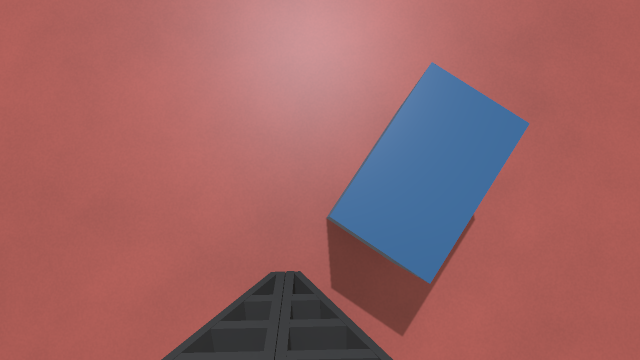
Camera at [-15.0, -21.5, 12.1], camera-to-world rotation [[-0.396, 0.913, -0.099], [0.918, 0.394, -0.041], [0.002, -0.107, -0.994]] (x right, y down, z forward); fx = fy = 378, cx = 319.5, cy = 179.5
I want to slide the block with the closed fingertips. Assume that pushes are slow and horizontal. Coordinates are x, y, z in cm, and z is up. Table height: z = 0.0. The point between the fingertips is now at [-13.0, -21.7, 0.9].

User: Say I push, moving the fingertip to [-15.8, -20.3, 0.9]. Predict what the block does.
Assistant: It slides along with almost no turn.
